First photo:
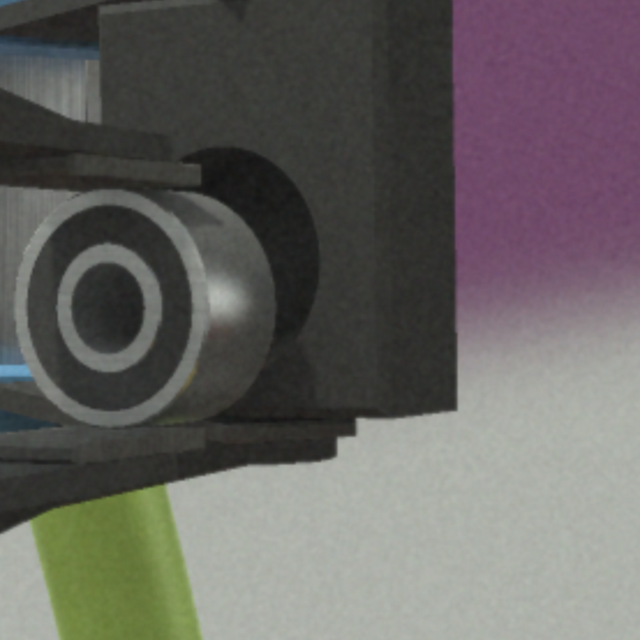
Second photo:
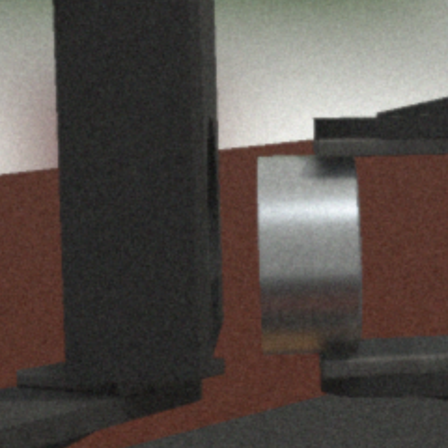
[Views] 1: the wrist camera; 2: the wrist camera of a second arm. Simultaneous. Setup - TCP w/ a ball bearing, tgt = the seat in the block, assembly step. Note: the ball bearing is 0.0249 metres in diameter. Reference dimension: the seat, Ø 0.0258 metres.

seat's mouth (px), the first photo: (220, 262)
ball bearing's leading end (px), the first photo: (179, 307)
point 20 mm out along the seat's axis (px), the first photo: (103, 259)
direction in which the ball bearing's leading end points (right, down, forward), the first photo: [0.42, -0.02, 0.91]
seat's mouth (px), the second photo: (213, 217)
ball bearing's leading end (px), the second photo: (261, 255)
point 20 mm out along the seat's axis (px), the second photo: (372, 212)
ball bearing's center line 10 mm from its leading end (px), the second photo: (341, 252)
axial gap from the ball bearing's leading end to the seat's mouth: 5.8 mm
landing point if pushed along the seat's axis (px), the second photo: (214, 257)
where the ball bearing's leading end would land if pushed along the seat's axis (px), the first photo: (211, 306)
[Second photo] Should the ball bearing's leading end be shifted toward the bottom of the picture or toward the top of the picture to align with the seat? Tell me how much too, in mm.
up, 5.0 mm
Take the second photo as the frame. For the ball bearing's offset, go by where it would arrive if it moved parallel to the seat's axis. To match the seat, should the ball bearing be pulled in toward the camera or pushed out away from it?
Pushed out
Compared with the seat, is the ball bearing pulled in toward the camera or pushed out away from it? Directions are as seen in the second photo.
Pulled in
